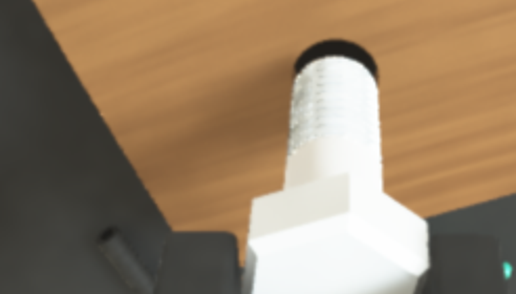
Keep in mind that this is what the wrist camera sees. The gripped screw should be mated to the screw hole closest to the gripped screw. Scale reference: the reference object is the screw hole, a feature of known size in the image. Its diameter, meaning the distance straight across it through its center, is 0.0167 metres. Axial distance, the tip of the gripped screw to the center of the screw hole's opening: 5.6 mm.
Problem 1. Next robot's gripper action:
It's lined up and straight, so push it straight in.
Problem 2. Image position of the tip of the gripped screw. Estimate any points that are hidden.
(334, 91)
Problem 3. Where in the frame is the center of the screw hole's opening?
(335, 77)
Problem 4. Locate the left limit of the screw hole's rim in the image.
(292, 76)
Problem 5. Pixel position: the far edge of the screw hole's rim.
(335, 113)
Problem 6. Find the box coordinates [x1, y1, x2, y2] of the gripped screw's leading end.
[295, 58, 373, 124]
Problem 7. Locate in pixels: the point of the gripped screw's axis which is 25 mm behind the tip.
(333, 172)
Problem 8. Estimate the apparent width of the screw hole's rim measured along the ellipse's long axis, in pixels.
87
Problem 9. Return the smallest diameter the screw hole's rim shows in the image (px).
74
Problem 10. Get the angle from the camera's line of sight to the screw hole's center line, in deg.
31
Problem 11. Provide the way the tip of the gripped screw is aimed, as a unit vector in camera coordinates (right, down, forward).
[-0.01, -0.65, 0.76]
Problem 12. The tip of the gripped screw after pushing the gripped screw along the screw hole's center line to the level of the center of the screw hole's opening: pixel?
(334, 76)
